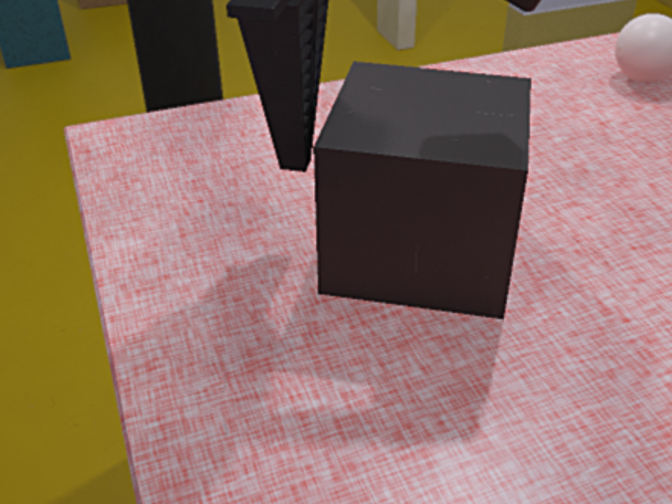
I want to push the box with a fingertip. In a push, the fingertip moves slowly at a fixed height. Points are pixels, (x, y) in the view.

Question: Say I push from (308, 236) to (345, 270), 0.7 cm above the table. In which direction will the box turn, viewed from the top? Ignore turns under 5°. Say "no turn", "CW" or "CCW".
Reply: CCW
